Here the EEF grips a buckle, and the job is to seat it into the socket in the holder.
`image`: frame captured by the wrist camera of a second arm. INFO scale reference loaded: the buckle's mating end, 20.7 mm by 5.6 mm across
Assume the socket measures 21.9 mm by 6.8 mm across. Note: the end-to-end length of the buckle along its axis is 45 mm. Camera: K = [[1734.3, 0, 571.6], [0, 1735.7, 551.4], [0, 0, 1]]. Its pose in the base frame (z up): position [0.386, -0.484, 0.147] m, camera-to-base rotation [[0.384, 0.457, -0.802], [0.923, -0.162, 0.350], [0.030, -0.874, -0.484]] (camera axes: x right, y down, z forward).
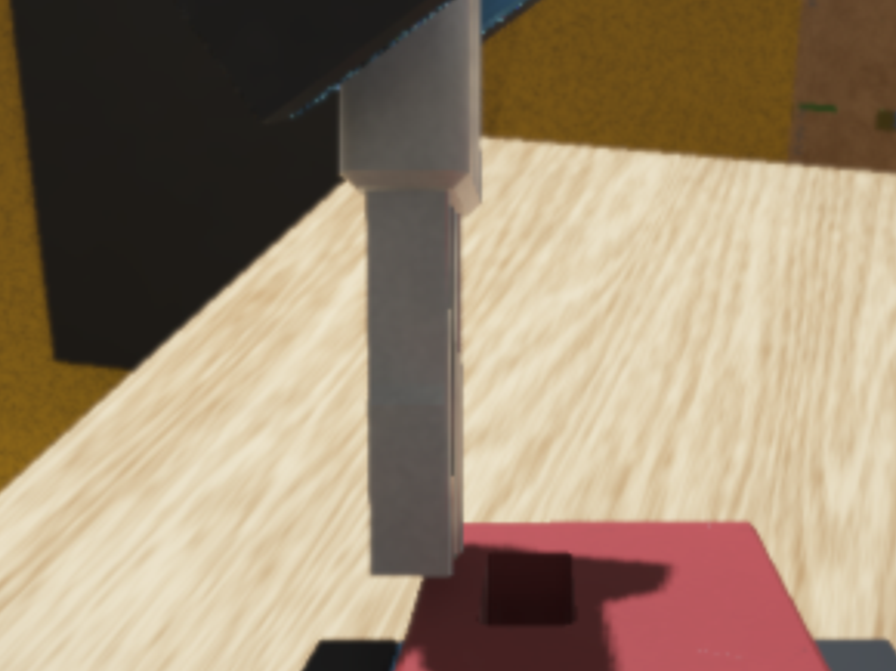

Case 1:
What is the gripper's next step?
Swing the buckle's tail end 8° towards the camera, pivoting on its tip. Move the buckle 8.0 mm right and 0.6 mm towards the camera. Then slide it straight in.

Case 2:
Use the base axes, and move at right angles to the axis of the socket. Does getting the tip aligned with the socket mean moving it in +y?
Yes

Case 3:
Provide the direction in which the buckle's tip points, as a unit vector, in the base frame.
[0.38, -0.13, -0.92]

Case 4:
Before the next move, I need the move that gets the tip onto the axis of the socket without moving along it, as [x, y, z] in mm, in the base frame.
[3.2, 7.4, 0.3]

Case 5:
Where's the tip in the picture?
[420, 561]

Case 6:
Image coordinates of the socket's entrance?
[528, 585]

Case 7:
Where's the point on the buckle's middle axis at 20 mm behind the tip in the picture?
[417, 289]

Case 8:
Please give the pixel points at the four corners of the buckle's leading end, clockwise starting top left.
[393, 549], [464, 549], [450, 576], [369, 576]

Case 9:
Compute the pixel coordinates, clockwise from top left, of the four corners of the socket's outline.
[488, 551], [572, 551], [576, 625], [476, 626]

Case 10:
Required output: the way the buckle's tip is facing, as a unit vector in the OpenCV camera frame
[0.00, 0.99, 0.10]

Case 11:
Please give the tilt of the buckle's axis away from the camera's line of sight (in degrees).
84

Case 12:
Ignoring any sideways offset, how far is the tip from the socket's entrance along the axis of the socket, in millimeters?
1.8 mm

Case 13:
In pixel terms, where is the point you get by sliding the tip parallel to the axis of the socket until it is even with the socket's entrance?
[420, 585]

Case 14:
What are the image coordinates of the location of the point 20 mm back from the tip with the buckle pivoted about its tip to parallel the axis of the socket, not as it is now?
[414, 290]
